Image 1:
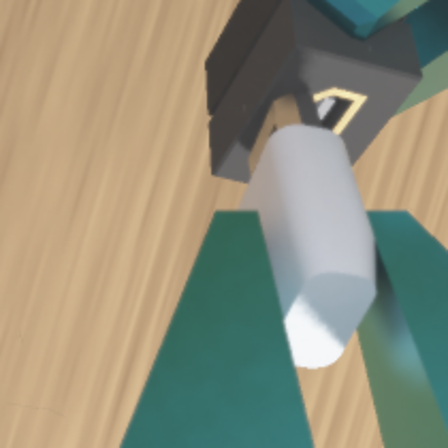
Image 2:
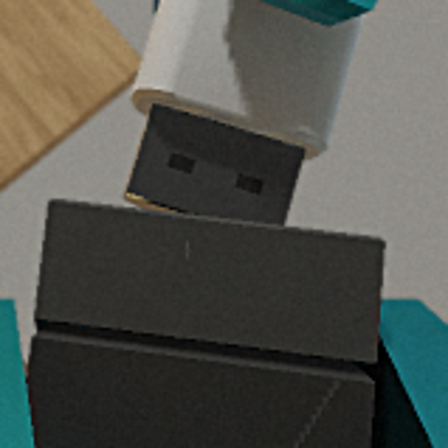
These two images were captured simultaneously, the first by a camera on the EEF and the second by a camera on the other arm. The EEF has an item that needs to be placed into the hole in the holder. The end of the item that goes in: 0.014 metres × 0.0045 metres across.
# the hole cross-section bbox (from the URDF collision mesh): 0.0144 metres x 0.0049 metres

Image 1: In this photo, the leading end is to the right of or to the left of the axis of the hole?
Left
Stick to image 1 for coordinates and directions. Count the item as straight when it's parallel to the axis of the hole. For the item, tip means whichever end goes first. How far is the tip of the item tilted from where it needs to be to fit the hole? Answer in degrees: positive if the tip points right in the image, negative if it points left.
-5°
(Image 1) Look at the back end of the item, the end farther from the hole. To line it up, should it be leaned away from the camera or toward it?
Away
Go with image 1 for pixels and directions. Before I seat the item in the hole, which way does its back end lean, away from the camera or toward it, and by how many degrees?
Toward the camera, by 9 degrees.
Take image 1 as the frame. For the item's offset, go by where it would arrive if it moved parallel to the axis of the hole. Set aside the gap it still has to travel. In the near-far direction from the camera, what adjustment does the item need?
Move it farther from the camera.
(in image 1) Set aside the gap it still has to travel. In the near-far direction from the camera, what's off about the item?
It's too near the camera.
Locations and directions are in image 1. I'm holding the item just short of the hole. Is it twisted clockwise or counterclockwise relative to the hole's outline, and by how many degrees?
Counterclockwise, 4 degrees.
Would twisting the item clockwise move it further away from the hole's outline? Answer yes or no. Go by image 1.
No
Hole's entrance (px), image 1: (311, 131)
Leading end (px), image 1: (276, 133)
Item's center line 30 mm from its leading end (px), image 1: (319, 312)
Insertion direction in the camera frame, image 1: [0.05, -0.72, 0.69]
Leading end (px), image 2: (197, 222)
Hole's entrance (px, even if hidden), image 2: (204, 232)
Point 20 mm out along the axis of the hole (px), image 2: (226, 12)
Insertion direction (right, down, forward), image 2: [-0.14, 0.97, -0.19]
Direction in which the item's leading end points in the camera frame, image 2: [-0.31, 0.93, -0.17]
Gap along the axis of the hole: 1.6 mm
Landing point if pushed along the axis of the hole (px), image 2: (196, 240)
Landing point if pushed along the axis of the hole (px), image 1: (275, 123)
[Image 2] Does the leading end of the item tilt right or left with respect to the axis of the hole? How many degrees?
Left, 10°
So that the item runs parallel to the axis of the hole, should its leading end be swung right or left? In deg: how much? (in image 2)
Right, 10°
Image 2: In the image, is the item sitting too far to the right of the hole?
No
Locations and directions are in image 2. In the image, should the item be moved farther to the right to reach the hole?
Yes
